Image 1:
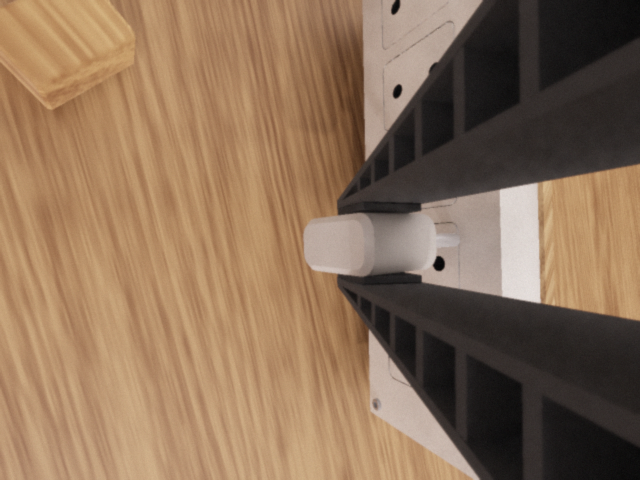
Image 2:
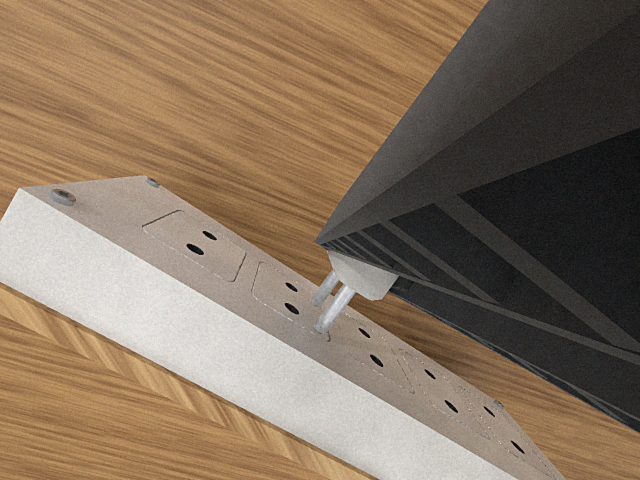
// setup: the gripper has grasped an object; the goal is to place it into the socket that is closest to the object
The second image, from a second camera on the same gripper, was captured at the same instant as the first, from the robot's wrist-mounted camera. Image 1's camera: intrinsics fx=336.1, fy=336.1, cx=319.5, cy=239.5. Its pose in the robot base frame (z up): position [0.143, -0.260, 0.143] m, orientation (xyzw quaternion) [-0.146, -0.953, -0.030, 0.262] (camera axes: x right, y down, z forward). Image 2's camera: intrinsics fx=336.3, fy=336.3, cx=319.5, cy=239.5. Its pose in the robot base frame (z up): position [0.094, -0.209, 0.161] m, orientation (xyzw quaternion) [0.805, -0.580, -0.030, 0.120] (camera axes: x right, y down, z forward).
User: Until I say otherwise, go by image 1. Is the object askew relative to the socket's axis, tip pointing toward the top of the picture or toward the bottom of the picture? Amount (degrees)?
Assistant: up, 1.4°

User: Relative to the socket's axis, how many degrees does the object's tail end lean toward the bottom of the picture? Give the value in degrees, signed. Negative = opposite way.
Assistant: +1.4

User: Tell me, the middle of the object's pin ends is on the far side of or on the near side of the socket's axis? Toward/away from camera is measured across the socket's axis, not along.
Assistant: near side

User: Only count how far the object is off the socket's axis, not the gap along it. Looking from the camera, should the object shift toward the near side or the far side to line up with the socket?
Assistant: Far side

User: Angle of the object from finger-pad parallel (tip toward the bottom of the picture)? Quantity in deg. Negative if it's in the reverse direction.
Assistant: -2.0

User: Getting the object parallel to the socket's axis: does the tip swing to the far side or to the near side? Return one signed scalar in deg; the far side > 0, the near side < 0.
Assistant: -0.5

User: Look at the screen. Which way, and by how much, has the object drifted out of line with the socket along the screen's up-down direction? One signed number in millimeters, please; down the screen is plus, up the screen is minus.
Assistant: -8.2 mm
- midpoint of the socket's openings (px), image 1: [418, 262]
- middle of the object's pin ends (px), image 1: [432, 240]
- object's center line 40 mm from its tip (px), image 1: [341, 244]
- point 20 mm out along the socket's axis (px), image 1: [378, 265]
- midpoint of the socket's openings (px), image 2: [291, 297]
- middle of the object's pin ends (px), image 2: [316, 316]
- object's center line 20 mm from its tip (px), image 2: [351, 267]
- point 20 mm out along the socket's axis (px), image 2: [325, 251]
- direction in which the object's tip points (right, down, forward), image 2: [-0.56, 0.81, 0.15]
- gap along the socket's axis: 1.9 mm
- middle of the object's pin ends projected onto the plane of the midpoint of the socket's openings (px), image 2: [313, 320]
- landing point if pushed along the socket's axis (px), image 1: [436, 239]
